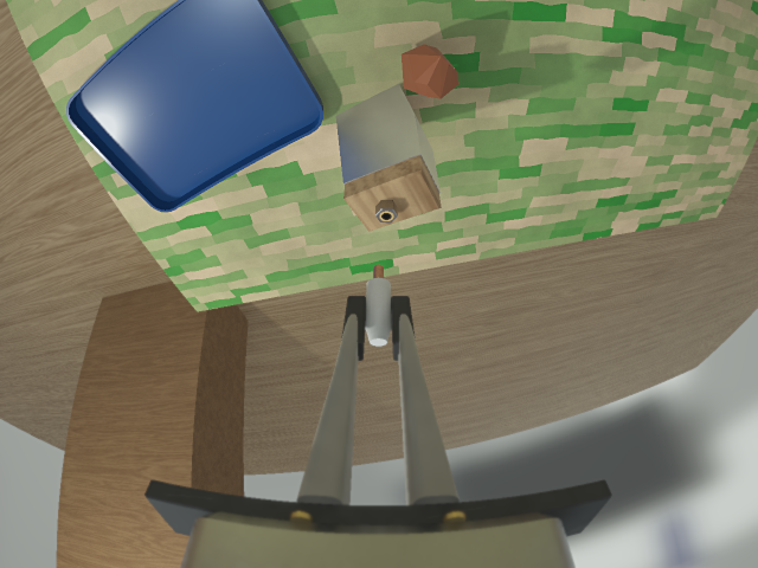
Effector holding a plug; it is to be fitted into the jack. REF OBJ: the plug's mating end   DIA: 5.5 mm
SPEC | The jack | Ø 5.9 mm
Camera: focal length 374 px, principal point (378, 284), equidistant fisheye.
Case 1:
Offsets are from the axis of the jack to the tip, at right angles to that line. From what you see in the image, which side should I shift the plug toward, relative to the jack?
The right

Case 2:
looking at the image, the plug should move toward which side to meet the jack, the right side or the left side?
the right side

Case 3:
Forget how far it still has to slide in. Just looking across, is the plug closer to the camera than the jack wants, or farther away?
farther away

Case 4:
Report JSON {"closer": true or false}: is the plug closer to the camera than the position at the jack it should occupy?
{"closer": false}
